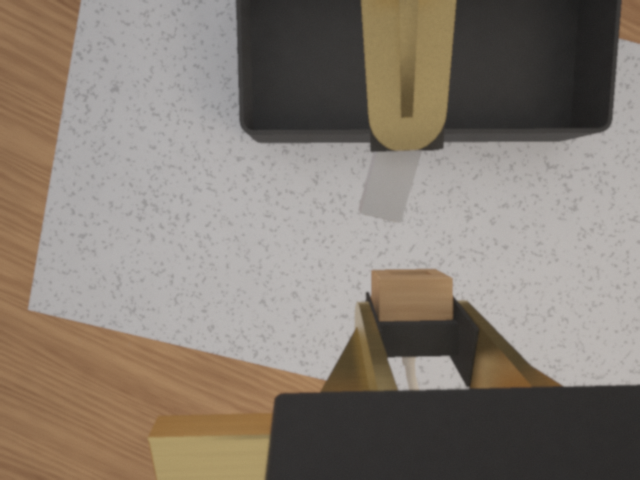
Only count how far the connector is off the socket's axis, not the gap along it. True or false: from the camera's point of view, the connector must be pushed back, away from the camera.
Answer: True

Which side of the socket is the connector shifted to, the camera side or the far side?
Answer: The camera side, 8.9 mm.

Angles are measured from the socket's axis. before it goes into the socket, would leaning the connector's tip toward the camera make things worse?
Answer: no

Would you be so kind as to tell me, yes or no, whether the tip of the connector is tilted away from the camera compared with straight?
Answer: Yes

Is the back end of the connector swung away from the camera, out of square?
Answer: No

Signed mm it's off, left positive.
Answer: 9.3 mm

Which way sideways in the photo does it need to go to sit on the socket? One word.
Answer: right

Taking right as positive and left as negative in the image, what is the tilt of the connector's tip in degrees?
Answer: -15.4°

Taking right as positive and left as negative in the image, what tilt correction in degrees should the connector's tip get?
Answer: 15.4°
